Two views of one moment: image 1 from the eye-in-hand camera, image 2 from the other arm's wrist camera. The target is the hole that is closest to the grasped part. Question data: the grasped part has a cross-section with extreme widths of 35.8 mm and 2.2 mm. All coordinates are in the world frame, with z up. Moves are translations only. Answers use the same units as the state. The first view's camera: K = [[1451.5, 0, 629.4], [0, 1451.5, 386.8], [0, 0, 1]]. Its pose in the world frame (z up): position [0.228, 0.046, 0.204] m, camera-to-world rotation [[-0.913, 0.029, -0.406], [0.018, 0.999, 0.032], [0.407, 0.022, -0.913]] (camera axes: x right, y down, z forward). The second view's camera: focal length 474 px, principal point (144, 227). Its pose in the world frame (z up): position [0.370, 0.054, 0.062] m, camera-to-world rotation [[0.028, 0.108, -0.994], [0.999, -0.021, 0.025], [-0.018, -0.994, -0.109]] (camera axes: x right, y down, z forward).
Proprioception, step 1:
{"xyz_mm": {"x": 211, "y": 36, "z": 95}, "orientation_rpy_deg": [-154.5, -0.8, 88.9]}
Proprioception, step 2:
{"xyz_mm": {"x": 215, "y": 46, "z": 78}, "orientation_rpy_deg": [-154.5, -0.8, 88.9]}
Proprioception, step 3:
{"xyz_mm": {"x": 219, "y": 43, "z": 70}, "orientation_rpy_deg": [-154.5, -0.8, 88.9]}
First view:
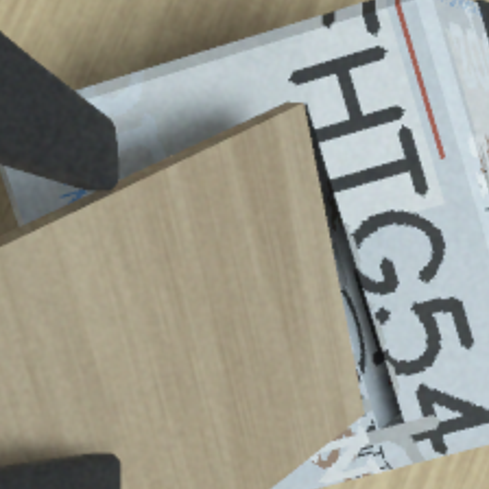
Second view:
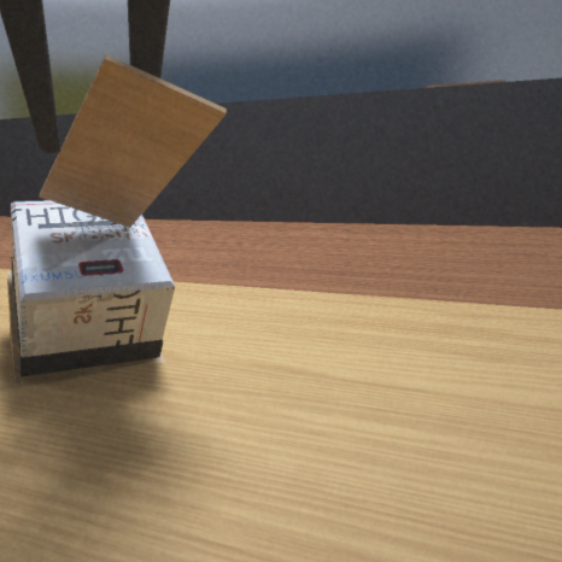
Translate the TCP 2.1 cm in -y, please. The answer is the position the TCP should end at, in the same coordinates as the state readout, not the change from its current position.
{"x": 219, "y": 22, "z": 70}

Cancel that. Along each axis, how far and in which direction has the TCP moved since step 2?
{"x": 4, "y": -3, "z": -8}

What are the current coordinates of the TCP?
{"x": 219, "y": 43, "z": 70}

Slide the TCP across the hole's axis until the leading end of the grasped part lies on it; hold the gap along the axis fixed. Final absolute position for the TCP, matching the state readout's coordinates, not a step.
{"x": 219, "y": 44, "z": 70}
